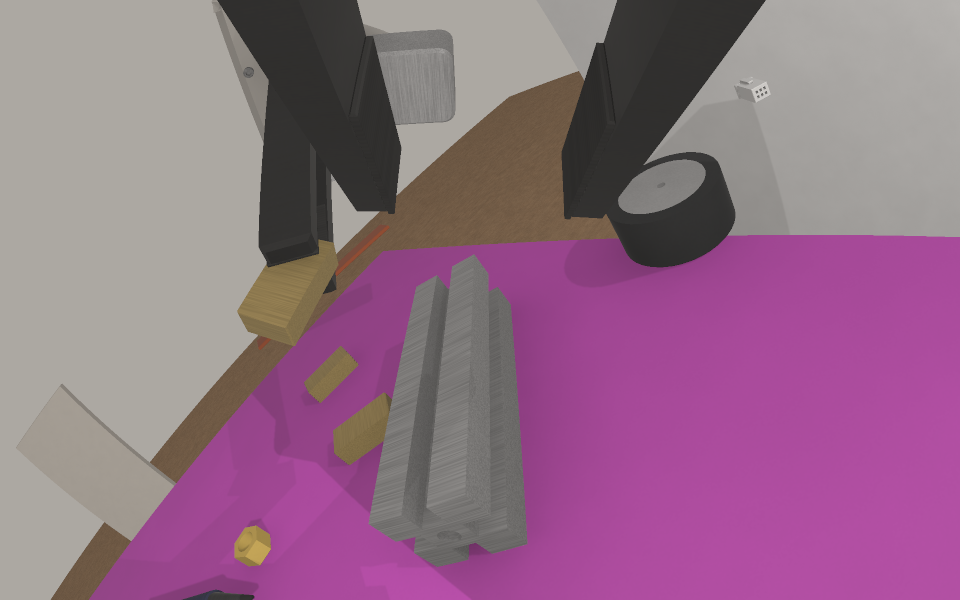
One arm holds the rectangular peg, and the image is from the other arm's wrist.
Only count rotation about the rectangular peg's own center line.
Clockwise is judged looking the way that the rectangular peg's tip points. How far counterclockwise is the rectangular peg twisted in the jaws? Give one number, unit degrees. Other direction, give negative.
6
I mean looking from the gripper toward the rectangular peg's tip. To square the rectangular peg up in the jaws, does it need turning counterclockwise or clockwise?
clockwise
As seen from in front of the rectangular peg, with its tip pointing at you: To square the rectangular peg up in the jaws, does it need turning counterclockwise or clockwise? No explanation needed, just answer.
counterclockwise
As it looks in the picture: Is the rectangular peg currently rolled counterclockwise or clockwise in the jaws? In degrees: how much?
clockwise, 6 deg
